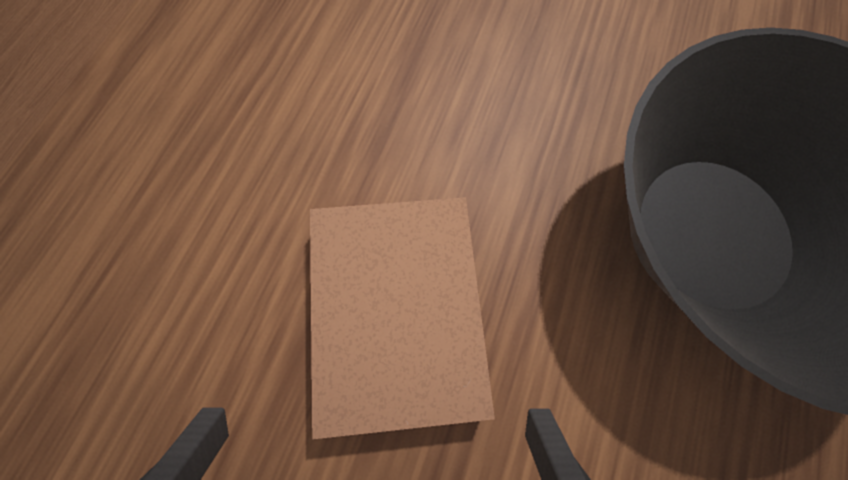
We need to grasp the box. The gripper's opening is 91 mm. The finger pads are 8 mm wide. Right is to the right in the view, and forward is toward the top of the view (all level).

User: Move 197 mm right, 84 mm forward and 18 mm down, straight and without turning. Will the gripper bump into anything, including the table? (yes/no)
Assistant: yes
